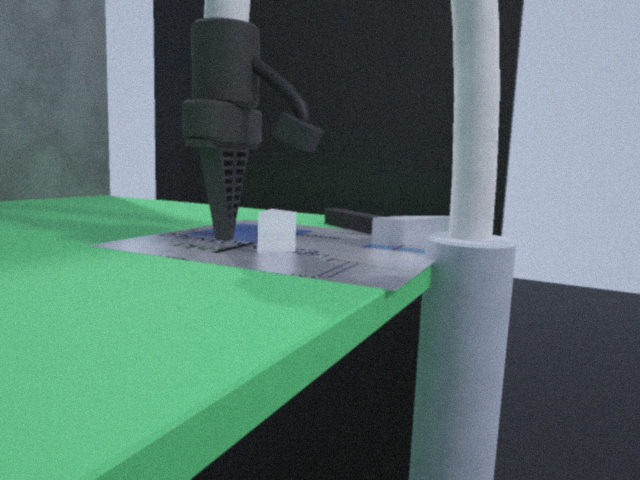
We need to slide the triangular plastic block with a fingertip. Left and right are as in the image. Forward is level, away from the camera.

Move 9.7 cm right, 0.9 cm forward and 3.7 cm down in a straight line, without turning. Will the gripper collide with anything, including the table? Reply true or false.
true
